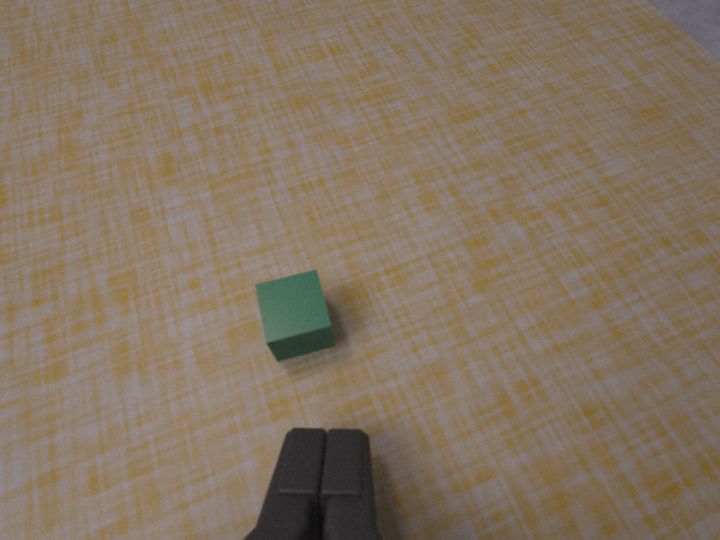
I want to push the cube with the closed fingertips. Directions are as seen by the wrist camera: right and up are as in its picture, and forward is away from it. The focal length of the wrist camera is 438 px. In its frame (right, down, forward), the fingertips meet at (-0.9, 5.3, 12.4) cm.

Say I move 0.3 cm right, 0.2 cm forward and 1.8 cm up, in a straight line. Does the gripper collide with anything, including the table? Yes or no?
No

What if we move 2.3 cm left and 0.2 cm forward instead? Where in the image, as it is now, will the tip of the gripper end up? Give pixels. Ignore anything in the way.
(249, 453)
